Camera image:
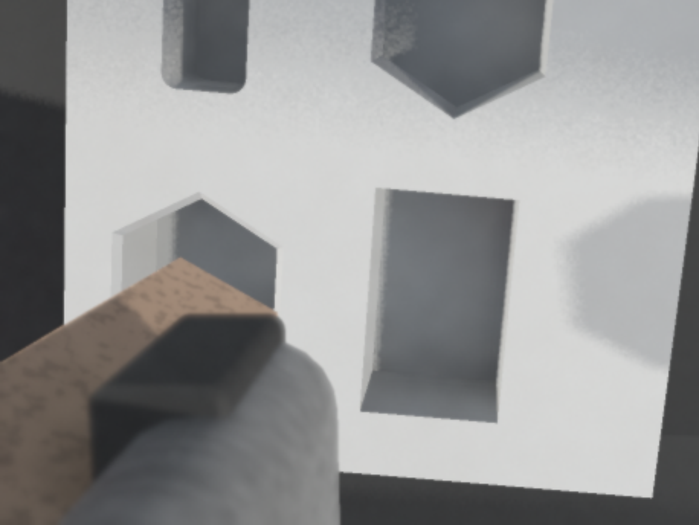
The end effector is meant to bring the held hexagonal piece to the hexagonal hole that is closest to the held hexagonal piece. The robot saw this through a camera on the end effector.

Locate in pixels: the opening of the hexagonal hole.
(196, 287)
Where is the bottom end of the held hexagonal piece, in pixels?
(184, 365)
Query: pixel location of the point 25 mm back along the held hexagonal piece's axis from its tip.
(61, 482)
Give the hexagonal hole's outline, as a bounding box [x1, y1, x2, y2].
[118, 204, 275, 367]
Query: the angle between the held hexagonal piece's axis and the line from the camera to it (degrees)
28°
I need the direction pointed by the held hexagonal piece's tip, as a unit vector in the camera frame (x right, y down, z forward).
[0.03, -0.11, 0.99]
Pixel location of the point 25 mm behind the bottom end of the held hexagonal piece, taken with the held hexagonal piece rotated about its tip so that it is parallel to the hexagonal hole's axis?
(70, 502)
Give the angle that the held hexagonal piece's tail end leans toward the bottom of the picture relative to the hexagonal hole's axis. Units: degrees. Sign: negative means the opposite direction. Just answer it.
-4
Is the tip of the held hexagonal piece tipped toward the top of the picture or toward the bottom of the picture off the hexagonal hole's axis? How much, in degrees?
Down, 4°
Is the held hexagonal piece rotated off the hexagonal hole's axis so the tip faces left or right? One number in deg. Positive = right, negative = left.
1
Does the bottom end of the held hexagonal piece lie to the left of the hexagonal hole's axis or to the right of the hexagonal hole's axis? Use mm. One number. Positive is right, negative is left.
7.4
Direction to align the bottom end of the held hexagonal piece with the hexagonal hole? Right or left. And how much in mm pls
Left, 7.4 mm
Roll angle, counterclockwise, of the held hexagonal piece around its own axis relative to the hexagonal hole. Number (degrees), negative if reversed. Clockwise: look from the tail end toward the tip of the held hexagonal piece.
5
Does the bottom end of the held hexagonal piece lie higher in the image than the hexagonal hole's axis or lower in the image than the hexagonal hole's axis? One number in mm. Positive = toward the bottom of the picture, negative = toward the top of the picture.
-0.4
